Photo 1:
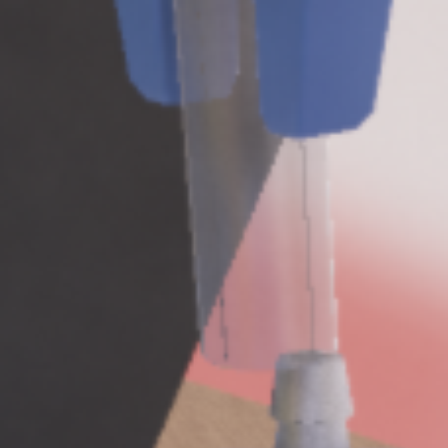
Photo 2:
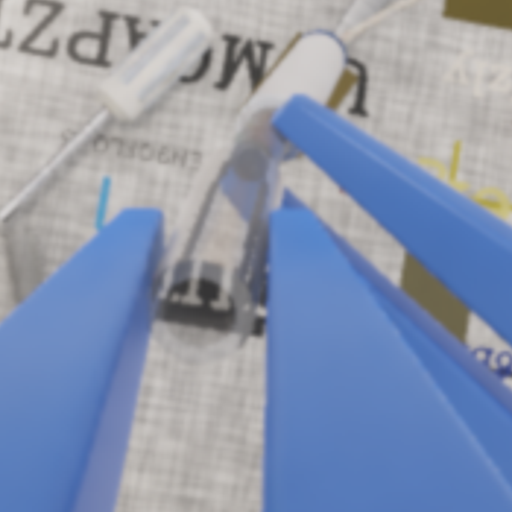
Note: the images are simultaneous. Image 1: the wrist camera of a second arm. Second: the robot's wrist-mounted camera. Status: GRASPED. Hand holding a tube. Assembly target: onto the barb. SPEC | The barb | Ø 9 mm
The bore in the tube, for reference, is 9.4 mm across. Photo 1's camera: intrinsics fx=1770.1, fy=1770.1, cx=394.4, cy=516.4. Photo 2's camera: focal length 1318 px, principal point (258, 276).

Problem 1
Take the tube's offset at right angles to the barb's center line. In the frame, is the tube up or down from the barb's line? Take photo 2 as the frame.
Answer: It's down from the line in the frame.

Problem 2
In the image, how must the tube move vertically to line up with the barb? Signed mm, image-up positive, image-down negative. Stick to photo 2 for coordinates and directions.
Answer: +4.0 mm

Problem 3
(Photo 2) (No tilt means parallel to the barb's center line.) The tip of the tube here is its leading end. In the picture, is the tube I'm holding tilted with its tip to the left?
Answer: Yes

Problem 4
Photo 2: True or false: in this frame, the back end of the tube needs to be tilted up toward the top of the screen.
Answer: True

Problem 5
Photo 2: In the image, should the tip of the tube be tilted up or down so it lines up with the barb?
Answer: down

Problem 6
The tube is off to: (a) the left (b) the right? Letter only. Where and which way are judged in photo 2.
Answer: a
